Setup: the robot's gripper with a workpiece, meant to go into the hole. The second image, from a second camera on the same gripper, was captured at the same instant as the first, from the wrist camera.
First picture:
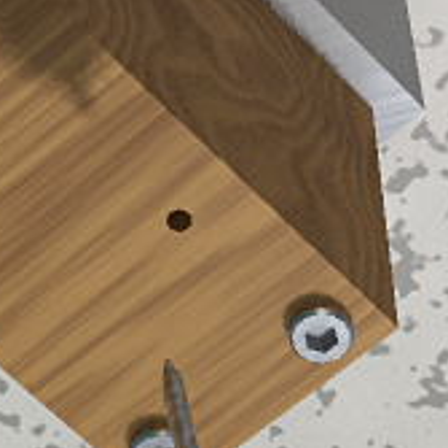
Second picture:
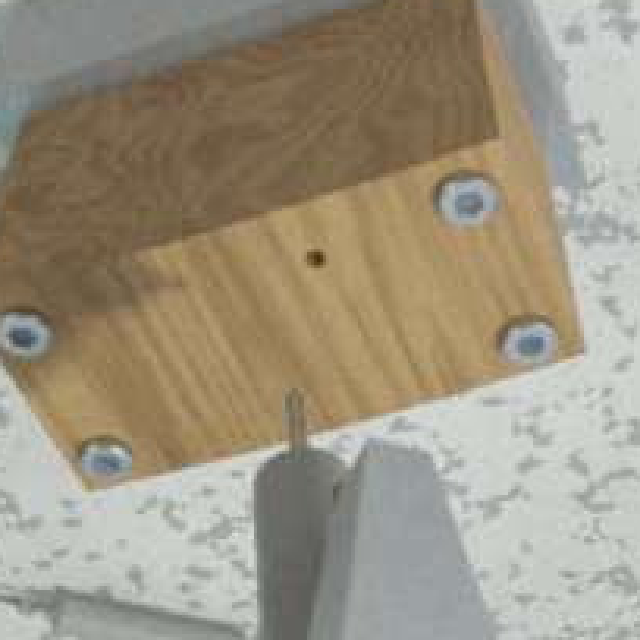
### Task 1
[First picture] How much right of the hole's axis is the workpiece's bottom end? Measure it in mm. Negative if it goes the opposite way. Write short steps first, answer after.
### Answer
Tip at (166, 359), hole at (179, 220)
Gap along the axis ≈ 22.1 mm
Pushed straight in, it lands at (179, 202)
Its miss has a component of 1.4 px left
Scale that way ≈ 10.3 px/mm
Offset = 1.4 / 10.3 = 0.1 mm
Answer: -0.1
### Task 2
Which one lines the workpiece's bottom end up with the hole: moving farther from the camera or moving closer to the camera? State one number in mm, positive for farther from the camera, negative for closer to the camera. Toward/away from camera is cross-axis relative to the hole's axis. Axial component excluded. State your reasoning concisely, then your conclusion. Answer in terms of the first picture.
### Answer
The first picture: tip at (166, 359), hole at (179, 220)
The second picture: tip at (293, 387), hole at (315, 259)
Let g be the gap along the axis, d the offset away from the first picture's camera, and s the offset to the right in the first picture
s ≈ -0.1 mm
In the first picture it looks 11.2 mm out along the axis: 0.58 g + 0.81 d = 11.2
In the second picture it looks -1.9 mm across the axis (right is positive): 0.91 d + 0.42 s = -1.9
Solving: g = 22.2 mm, d = -2.0 mm
Answer: +2.0
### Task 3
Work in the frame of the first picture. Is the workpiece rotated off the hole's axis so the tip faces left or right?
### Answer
Left
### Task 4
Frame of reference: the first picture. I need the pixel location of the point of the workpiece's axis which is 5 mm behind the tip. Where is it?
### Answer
(175, 401)
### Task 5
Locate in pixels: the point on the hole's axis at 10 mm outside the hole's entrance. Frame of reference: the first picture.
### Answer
(174, 287)
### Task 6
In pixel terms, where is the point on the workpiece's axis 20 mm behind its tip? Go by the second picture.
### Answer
(305, 503)
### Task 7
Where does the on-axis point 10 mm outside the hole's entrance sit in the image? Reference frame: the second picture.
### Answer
(314, 316)
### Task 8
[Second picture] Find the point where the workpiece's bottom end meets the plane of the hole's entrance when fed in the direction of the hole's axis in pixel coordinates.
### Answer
(298, 253)
